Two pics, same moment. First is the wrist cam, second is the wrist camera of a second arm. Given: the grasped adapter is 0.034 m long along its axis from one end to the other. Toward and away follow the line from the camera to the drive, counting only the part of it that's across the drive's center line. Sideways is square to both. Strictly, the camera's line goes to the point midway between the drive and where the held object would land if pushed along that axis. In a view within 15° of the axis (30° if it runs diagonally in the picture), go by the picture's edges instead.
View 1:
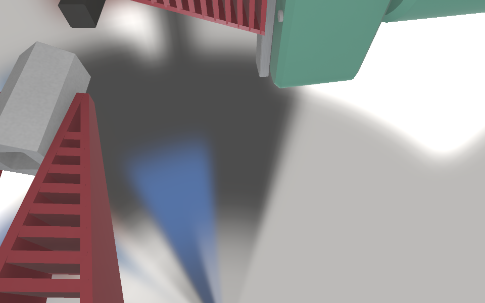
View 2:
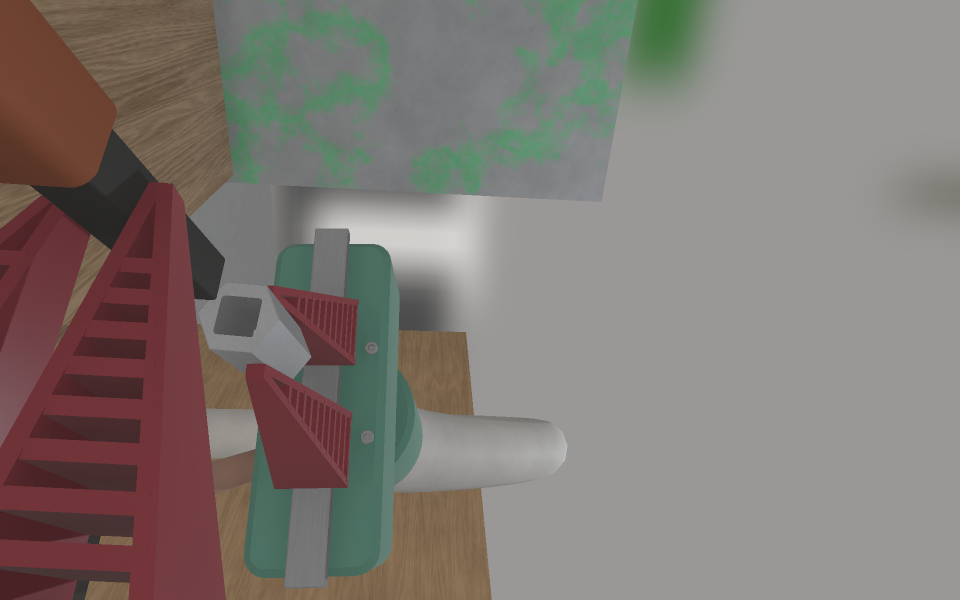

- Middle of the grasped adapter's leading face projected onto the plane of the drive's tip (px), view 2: [197, 277]
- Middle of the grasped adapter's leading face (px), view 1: [57, 65]
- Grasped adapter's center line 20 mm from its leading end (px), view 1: [35, 117]

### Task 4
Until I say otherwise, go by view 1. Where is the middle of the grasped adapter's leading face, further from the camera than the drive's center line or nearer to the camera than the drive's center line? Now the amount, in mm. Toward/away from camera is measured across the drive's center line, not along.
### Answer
0 mm
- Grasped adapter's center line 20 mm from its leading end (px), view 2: [263, 340]

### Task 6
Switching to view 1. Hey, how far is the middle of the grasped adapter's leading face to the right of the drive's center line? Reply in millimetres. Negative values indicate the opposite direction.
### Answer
0

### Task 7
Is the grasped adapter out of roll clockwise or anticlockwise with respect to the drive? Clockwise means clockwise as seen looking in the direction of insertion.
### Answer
Anticlockwise
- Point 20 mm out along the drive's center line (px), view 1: [60, 56]
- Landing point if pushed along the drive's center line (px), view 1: [77, 16]
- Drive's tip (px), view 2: [197, 277]
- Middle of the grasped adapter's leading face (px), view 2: [237, 315]
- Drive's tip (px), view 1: [77, 16]
